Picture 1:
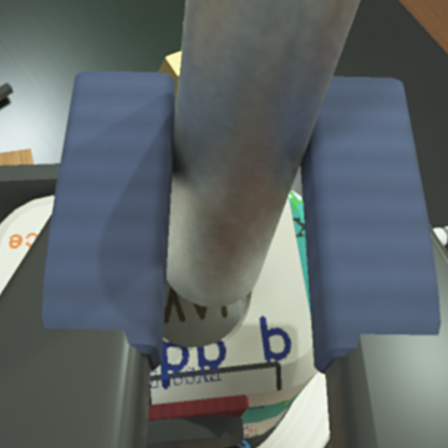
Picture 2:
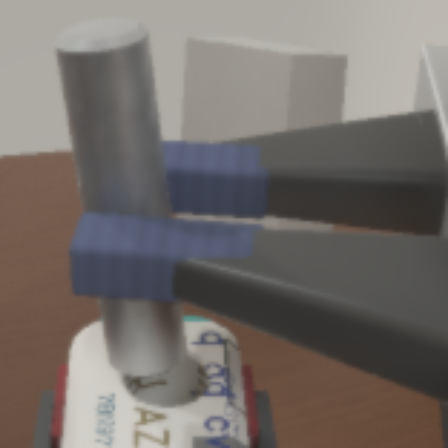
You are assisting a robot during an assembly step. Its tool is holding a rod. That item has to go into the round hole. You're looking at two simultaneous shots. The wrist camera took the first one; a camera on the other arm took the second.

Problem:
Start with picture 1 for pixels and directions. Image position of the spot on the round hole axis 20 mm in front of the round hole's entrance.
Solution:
(193, 232)
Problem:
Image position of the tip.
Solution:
(211, 262)
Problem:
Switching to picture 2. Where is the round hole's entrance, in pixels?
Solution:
(167, 376)
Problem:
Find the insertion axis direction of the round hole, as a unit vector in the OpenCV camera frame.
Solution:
[0.00, 0.75, 0.66]
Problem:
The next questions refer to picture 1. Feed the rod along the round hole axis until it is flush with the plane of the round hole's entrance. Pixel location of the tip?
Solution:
(210, 266)
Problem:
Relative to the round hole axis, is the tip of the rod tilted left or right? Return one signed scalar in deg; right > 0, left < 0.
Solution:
-5.0
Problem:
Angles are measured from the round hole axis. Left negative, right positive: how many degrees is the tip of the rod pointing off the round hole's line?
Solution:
-5.0°
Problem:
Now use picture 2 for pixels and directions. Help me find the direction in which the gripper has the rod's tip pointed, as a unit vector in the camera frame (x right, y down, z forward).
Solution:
[0.12, 0.81, 0.58]
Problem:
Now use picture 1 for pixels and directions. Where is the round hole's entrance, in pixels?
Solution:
(194, 291)
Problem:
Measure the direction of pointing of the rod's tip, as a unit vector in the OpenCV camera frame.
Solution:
[-0.11, 0.66, 0.74]
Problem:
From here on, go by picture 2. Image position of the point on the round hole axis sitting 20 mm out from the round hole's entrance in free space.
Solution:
(168, 271)
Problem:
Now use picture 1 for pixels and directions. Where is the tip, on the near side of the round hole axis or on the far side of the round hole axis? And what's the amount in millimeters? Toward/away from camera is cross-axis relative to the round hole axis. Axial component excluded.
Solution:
3.2 mm to the far side
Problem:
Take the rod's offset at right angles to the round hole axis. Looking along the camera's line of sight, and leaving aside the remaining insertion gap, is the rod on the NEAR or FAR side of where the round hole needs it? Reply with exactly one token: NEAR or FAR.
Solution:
FAR
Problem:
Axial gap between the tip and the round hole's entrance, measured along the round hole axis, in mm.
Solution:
1.6 mm
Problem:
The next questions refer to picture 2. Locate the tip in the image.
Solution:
(148, 358)
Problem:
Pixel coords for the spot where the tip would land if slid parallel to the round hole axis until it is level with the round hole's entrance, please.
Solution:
(148, 366)
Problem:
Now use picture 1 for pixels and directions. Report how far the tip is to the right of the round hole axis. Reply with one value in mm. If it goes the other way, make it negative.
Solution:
2.0
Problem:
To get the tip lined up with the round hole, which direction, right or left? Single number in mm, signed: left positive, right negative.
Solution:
2.0
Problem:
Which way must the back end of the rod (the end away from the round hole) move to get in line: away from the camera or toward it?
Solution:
Toward it
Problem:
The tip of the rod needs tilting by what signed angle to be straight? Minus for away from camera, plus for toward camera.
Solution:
-7.3°
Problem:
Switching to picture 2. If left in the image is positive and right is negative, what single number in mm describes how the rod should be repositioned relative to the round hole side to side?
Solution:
-2.9 mm
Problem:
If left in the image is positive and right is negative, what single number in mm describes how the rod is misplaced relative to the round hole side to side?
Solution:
+2.9 mm
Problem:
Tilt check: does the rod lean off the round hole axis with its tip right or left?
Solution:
right
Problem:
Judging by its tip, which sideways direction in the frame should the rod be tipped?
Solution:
Left
